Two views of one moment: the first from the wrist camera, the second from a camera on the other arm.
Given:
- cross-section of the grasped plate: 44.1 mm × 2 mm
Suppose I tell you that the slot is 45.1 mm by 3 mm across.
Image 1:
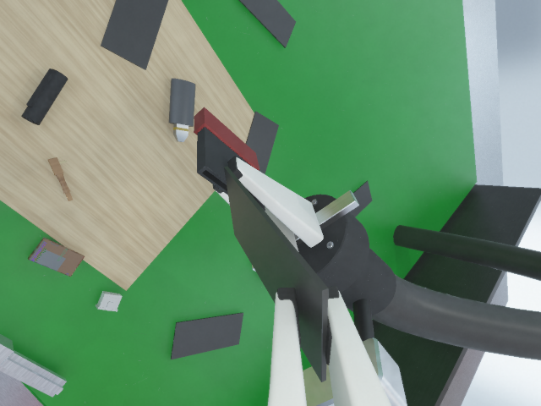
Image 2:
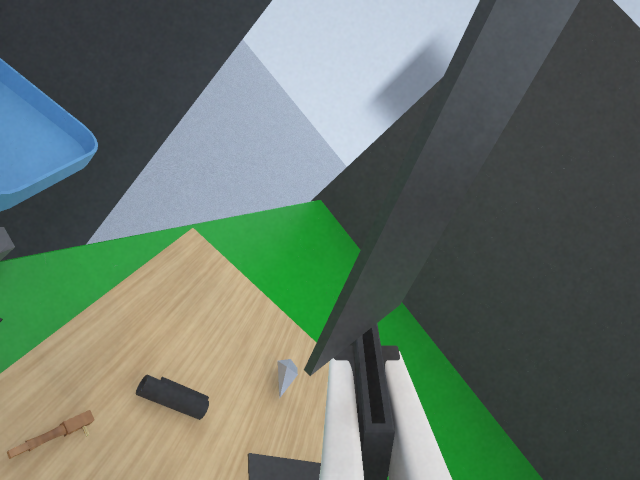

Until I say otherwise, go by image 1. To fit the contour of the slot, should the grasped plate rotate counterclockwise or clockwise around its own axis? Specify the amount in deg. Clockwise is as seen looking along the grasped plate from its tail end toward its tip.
counterclockwise, 39°
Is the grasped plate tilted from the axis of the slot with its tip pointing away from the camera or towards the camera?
away
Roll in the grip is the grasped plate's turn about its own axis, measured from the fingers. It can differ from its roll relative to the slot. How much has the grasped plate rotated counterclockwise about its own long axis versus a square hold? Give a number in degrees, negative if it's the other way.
3
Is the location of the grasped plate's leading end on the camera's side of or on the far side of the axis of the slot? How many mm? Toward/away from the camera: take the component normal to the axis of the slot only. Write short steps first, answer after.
Image 1: tip at (231, 202), slot at (233, 193)
Image 2: tip at (359, 332), slot at (368, 345)
Let g be the gap along the axis, d the offset away from image 1's camera, and s the offset to the right in image 1
s ≈ -2.1 mm
In image 1 it looks 4.8 mm out along the axis: 0.65 g + 0.76 d + 0.01 s = 4.8
In image 2 it looks 3.0 mm out along the axis: 0.68 g - 0.63 d - 0.37 s = 3.0
Solving: g = 5.1 mm, d = 2.0 mm
=> far side, 2.0 mm
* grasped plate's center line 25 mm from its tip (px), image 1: (245, 224)
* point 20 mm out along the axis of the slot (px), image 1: (236, 218)
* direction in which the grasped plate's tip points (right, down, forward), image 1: [-0.41, -0.43, 0.80]
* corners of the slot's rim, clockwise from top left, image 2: (357, 292), (366, 292), (385, 423), (372, 423)
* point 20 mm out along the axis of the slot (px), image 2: (373, 288)
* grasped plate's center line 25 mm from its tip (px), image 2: (399, 258)
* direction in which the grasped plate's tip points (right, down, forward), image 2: [-0.33, 0.81, 0.49]
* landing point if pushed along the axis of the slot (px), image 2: (358, 346)
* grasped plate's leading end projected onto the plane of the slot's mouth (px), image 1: (230, 196)
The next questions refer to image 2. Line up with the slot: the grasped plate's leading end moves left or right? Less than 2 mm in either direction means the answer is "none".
right
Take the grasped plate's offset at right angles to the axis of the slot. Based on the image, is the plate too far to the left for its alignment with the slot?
Yes
